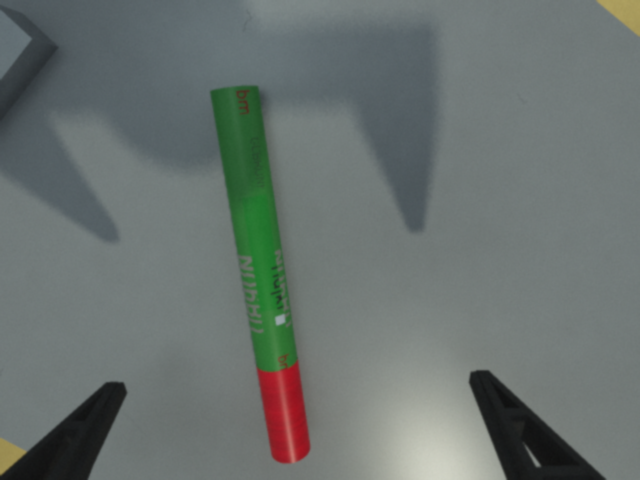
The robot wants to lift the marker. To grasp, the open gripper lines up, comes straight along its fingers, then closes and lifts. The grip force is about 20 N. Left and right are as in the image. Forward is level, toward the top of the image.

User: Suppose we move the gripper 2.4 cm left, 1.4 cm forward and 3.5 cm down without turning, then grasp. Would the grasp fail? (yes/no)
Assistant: no

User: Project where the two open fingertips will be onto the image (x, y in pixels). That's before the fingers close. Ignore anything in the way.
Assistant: (98, 301) and (378, 292)
